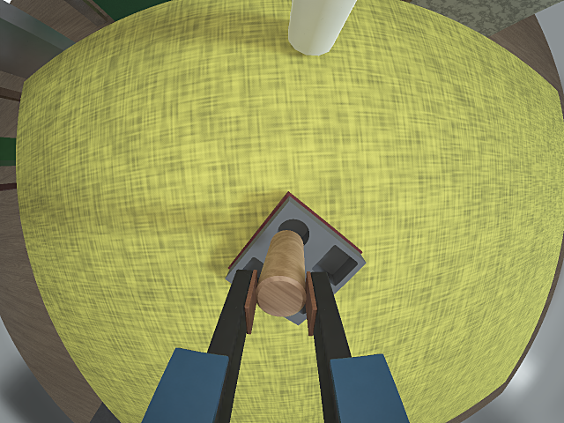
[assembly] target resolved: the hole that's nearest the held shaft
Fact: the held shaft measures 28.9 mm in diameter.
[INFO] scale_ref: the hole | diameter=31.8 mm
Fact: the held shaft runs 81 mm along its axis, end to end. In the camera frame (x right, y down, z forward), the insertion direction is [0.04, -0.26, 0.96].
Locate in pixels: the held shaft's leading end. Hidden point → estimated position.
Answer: (286, 245)

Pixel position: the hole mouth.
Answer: (293, 234)

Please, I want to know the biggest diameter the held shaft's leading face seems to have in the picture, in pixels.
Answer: 28

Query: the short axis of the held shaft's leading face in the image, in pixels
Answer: 26

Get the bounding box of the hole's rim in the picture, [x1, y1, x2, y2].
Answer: [276, 219, 309, 249]

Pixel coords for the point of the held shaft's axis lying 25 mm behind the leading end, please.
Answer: (285, 257)

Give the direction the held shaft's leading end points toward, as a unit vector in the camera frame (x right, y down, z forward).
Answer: [0.07, -0.23, 0.97]

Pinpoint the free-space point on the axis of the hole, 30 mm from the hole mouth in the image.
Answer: (293, 247)

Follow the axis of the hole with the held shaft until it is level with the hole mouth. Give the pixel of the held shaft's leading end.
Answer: (287, 235)

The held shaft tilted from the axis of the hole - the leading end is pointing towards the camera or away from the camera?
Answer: away

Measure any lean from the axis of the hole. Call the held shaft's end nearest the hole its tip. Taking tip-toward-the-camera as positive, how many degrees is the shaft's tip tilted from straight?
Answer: -2 degrees

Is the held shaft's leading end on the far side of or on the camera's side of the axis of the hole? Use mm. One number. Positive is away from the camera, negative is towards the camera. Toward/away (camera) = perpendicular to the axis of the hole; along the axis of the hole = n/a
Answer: +0.7

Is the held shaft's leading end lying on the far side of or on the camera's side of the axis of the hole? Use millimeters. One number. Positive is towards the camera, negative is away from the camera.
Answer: -0.7

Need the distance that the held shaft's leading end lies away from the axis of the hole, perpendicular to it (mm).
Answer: 5.7
